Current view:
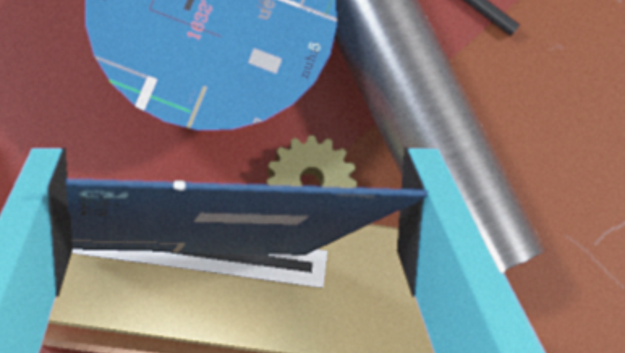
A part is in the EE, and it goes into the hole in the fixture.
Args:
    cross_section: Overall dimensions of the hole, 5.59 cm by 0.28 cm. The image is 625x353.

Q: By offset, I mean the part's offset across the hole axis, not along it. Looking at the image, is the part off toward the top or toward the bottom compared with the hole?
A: It's off toward the bottom of the image.

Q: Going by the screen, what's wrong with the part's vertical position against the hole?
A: It's low

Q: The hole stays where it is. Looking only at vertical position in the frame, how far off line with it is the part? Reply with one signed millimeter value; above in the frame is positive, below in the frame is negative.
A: -1 mm

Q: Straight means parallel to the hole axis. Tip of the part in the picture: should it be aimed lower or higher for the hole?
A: lower

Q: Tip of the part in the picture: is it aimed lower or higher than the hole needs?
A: higher

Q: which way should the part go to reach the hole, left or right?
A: right

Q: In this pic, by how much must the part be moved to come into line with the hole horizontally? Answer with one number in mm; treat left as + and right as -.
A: -1 mm

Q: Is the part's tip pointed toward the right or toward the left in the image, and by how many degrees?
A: Toward the left, 4.7°

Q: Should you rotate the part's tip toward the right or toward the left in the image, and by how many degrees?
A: Toward the right, 4.7°

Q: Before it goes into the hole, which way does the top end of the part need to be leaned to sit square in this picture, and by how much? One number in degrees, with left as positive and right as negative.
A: 4.7°

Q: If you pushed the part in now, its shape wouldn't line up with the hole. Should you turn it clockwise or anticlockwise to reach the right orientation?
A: Turn it clockwise.
